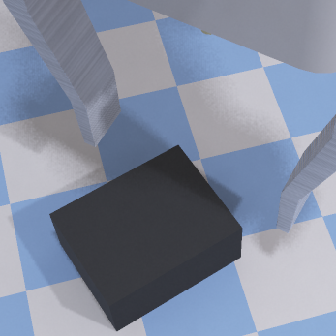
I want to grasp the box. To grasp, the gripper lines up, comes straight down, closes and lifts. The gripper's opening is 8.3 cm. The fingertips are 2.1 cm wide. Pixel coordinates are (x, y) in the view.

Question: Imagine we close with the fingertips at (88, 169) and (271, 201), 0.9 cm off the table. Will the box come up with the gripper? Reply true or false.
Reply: false
